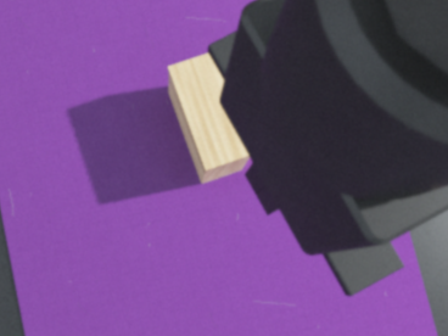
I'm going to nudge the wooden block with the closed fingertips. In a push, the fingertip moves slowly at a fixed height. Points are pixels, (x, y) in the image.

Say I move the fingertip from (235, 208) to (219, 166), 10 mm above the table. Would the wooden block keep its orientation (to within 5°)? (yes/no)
yes
